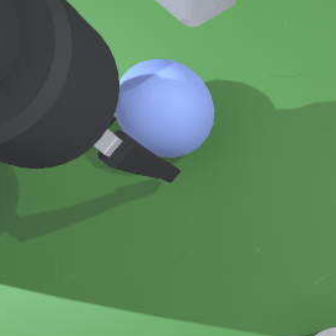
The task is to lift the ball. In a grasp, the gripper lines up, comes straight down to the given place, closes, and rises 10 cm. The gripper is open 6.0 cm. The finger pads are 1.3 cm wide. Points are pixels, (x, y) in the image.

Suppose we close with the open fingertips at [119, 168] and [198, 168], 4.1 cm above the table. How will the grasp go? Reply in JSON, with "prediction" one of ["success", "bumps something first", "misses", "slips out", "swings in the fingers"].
{"prediction": "misses"}
